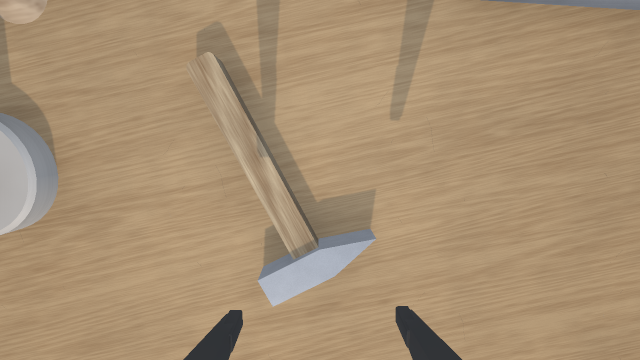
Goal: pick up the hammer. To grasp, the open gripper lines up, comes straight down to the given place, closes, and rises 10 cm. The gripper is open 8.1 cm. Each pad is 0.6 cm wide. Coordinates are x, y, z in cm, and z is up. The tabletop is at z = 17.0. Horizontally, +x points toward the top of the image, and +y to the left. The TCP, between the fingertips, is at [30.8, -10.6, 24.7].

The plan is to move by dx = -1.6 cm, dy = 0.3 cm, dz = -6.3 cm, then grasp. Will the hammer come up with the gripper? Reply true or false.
false

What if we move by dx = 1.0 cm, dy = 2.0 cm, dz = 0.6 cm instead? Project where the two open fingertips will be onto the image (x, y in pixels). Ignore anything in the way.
[199, 306] and [360, 302]

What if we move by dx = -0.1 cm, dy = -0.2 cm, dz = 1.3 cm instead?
[240, 335] and [406, 331]
